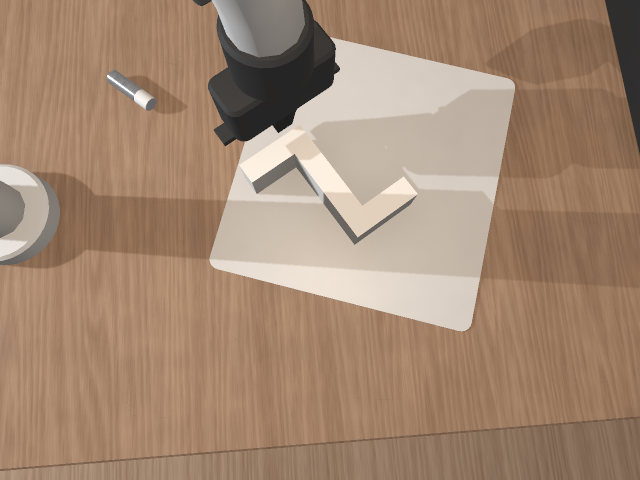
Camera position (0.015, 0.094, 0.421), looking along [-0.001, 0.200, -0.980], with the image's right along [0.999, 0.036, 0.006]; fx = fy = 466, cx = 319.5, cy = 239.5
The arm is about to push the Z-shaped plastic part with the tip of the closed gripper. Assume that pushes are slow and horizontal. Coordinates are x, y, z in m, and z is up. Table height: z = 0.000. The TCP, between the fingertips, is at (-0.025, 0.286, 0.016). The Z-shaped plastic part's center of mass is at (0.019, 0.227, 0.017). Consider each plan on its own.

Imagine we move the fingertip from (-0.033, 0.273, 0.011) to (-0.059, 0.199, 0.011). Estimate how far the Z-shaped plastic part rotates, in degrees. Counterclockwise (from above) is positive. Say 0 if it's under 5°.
24

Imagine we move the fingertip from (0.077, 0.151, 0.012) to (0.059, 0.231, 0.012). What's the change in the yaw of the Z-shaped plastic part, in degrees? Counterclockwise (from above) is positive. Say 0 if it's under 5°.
19

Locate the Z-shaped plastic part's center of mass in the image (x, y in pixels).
(327, 185)

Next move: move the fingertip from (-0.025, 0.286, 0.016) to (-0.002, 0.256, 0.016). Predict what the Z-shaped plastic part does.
It slides along with almost no turn.

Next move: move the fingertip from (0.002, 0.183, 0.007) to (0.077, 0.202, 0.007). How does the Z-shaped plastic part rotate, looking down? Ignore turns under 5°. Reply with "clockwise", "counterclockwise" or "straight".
counterclockwise

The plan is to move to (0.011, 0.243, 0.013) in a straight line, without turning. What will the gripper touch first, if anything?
The Z-shaped plastic part
